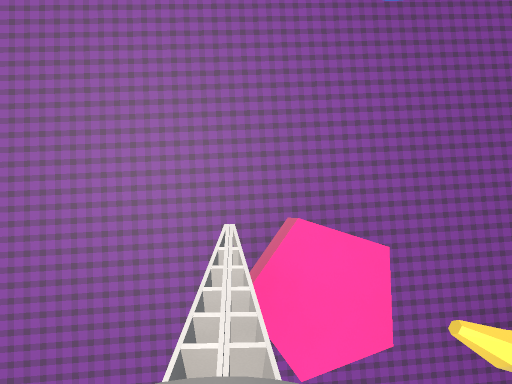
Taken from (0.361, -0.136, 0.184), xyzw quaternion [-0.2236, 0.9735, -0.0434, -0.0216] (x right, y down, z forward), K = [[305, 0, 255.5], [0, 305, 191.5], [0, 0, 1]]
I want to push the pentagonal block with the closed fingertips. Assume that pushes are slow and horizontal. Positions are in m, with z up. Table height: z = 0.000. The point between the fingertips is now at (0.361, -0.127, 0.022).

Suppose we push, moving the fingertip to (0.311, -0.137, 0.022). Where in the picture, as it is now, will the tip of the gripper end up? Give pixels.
(322, 252)

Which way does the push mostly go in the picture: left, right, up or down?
right

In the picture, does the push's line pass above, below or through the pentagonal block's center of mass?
Above it

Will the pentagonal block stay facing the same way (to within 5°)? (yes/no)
no
